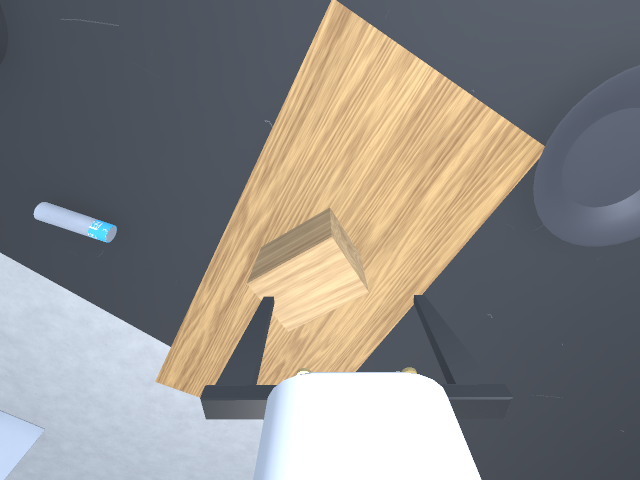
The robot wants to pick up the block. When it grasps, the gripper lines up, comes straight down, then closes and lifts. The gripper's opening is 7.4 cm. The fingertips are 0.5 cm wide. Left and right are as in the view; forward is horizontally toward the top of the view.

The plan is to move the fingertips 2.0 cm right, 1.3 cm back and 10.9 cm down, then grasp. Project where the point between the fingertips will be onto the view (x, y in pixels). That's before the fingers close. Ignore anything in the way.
(358, 235)

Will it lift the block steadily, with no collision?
No.
